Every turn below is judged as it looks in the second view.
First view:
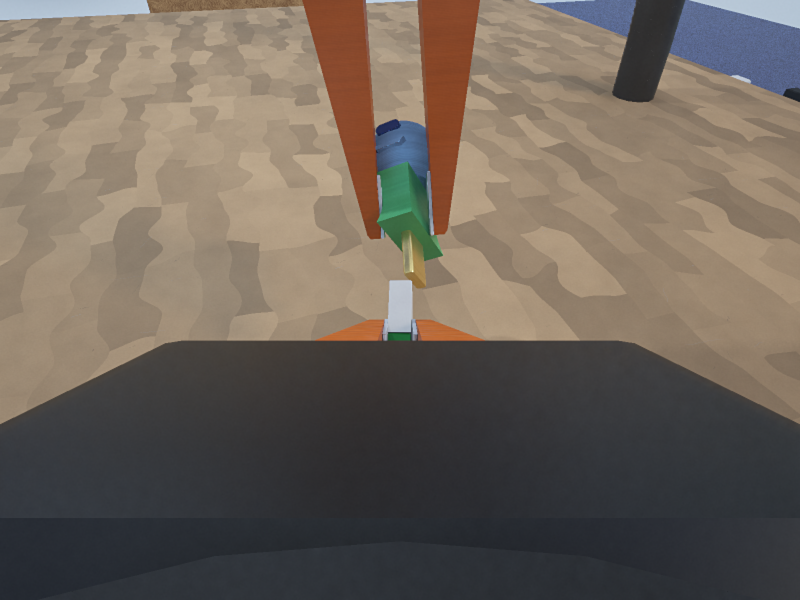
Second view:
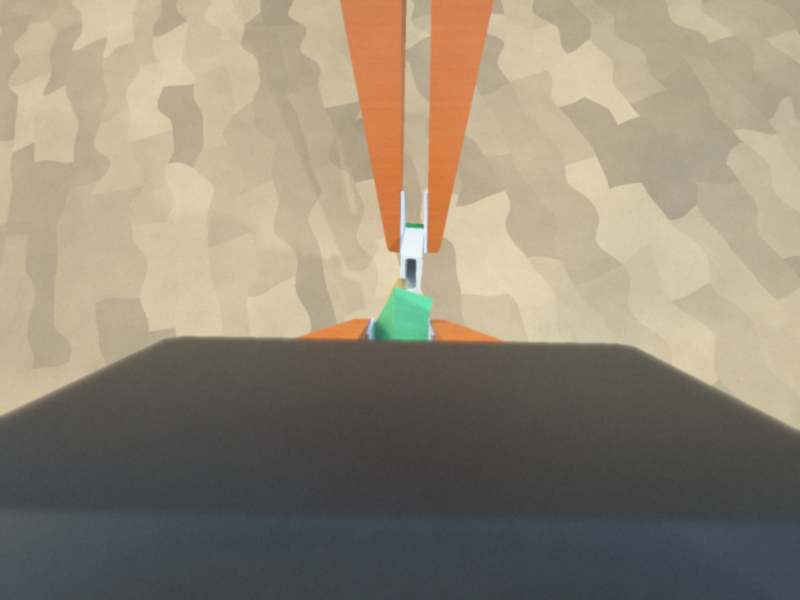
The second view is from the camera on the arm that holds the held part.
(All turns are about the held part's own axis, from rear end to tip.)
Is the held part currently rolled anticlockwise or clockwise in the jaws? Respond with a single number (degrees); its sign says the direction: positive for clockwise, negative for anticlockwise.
22

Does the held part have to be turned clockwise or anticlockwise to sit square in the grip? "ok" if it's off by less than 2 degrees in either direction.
anticlockwise

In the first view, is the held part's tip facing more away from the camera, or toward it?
toward
